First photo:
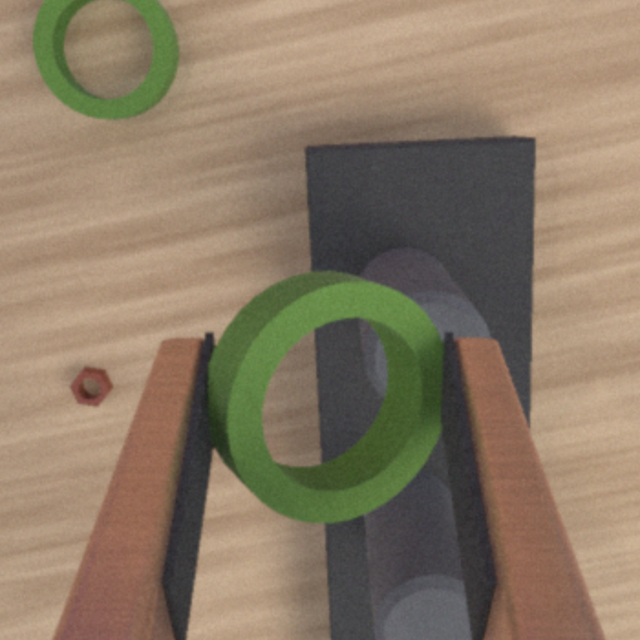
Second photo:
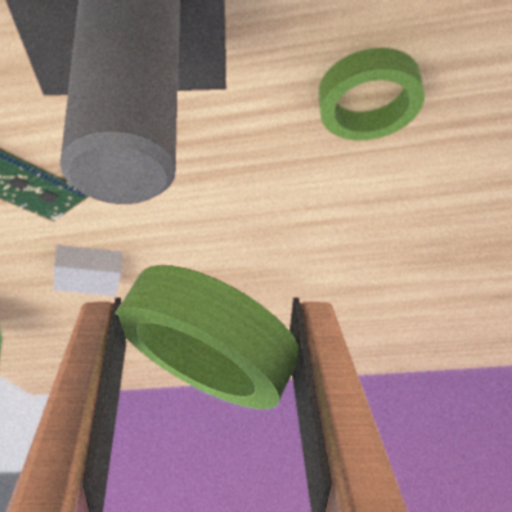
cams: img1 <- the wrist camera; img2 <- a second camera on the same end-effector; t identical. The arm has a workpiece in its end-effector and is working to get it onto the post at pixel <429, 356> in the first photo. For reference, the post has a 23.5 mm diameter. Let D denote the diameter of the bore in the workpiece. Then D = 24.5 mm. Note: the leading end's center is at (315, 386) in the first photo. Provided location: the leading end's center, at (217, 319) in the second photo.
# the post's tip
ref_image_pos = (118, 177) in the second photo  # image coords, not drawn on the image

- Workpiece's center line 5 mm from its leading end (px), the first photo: (331, 396)
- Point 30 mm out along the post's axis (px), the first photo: (453, 413)
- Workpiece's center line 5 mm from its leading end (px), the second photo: (205, 341)
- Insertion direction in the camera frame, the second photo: [0.00, -0.91, 0.41]
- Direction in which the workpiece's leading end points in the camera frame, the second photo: [0.46, -0.81, 0.36]
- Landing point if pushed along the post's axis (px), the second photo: (216, 188)
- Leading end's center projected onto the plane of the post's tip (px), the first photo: (317, 335)
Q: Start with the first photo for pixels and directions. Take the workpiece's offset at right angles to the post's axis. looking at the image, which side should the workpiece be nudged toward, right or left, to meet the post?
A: right
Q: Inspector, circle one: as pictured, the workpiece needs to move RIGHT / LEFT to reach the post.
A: Right
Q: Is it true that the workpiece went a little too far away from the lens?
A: No
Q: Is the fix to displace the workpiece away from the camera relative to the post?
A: Yes
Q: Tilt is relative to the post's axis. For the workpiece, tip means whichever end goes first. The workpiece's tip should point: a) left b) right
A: b
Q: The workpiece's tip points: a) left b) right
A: a
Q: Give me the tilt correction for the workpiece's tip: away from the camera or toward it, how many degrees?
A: Away from the camera, 6°
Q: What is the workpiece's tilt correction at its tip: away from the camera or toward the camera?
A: The tip needs 6° away from the camera.
